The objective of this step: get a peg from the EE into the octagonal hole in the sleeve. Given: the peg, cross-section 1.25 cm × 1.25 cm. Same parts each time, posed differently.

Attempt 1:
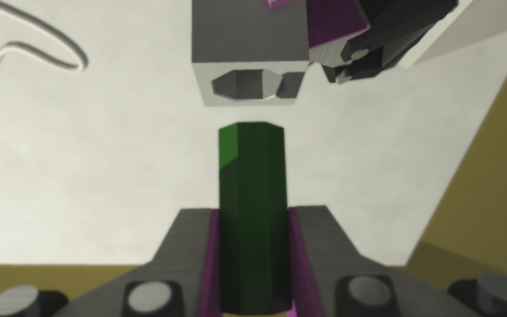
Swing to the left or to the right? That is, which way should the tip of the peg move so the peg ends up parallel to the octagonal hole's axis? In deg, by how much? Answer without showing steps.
0.0°
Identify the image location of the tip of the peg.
[251, 131]
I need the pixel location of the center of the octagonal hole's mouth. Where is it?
[249, 87]

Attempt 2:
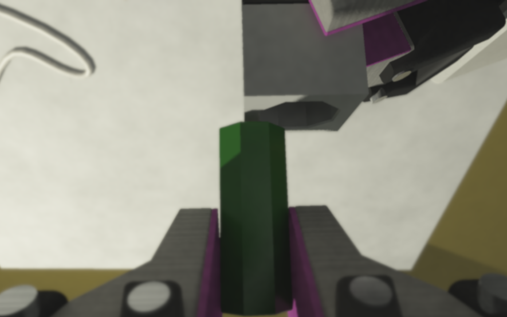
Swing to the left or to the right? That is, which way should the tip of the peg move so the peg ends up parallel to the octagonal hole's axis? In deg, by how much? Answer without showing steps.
0.0°
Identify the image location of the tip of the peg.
[251, 131]
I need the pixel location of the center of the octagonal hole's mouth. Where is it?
[297, 116]
